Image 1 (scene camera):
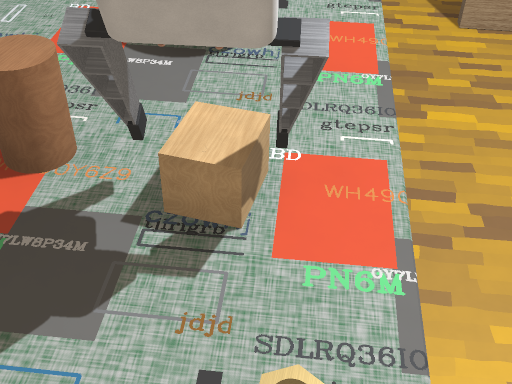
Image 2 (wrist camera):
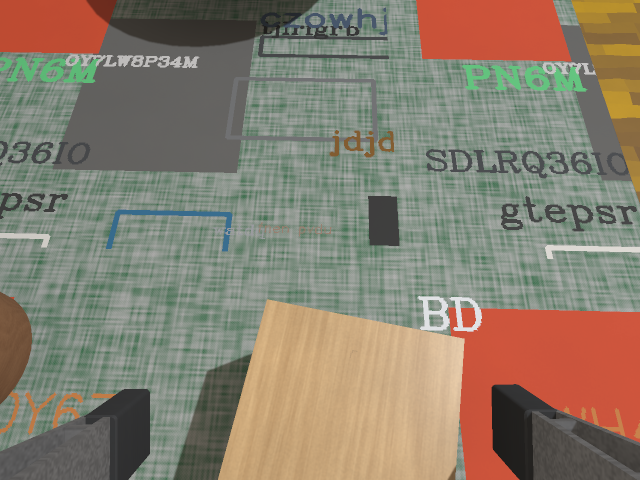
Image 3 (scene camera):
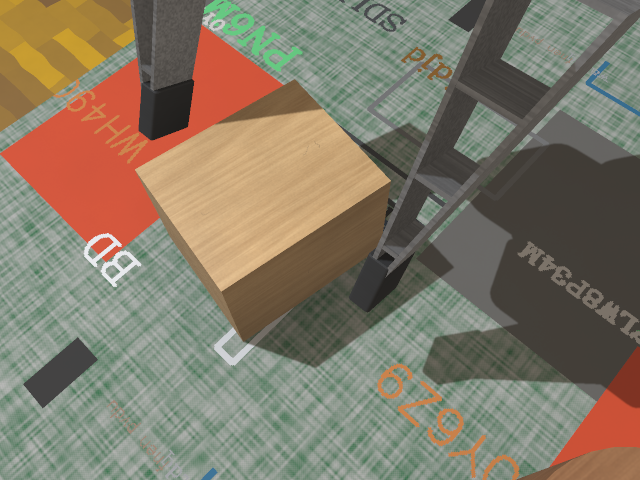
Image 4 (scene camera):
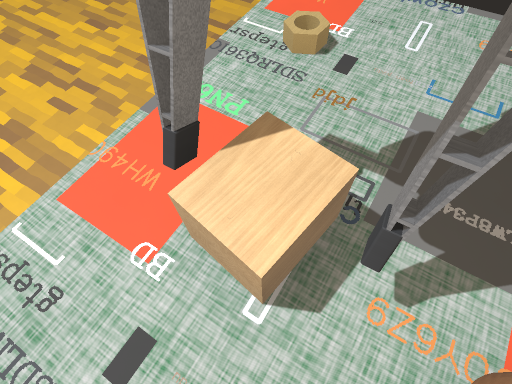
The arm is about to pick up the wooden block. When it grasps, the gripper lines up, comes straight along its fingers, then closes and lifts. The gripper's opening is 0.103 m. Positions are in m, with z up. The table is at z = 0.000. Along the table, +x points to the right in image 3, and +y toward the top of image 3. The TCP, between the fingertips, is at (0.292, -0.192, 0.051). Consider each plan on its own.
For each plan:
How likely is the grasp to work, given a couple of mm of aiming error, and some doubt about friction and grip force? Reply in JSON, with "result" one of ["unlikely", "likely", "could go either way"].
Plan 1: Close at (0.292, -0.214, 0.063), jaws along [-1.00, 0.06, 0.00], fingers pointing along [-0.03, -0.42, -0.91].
{"result": "unlikely"}
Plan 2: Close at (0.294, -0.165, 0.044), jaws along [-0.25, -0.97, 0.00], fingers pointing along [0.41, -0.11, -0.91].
{"result": "unlikely"}
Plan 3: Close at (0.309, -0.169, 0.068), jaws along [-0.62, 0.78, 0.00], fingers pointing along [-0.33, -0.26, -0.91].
{"result": "unlikely"}
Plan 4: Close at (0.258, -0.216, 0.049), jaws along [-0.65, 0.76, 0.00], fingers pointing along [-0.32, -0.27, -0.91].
{"result": "could go either way"}
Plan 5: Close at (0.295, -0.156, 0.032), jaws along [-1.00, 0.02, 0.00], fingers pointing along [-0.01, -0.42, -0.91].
{"result": "unlikely"}
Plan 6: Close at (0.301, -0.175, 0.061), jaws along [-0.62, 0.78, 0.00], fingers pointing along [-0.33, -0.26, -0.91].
{"result": "unlikely"}
